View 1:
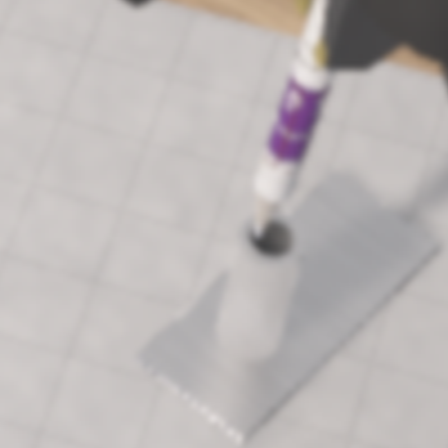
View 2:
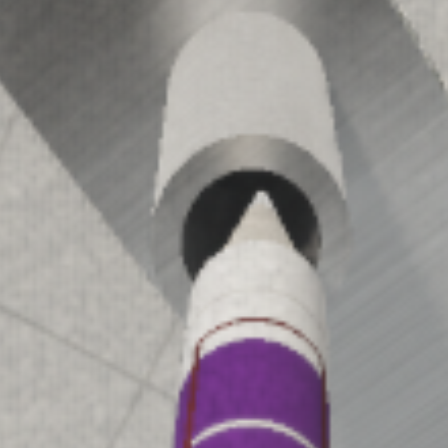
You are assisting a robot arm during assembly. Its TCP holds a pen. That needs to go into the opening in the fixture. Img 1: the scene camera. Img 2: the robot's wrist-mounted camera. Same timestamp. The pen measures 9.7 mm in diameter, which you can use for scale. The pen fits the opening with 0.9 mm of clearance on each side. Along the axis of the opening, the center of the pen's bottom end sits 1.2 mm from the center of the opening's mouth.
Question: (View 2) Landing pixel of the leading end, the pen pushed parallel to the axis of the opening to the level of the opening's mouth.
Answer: [262, 193]
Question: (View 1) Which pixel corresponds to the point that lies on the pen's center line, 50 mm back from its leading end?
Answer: [299, 111]
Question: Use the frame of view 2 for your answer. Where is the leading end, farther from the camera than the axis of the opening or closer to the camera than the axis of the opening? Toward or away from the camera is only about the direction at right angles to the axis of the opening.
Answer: closer
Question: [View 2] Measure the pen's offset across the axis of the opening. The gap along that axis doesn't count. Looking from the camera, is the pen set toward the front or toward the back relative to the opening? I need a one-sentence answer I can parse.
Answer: It is set toward the front.
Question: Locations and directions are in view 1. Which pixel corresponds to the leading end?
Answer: [256, 235]
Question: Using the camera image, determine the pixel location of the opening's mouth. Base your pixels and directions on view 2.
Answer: [250, 244]
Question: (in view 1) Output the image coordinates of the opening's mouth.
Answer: [271, 238]
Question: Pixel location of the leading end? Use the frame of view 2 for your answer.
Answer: [262, 198]
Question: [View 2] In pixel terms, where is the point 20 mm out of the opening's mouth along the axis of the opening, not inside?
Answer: [253, 338]
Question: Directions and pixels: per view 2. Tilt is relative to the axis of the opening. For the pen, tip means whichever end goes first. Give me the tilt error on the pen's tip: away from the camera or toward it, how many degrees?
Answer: Toward the camera, 3°
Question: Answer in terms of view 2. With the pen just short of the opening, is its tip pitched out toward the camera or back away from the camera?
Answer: Out toward the camera
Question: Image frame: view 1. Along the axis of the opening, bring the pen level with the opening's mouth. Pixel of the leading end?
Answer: [255, 237]
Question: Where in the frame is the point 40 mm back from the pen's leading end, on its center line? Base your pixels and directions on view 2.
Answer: [251, 443]
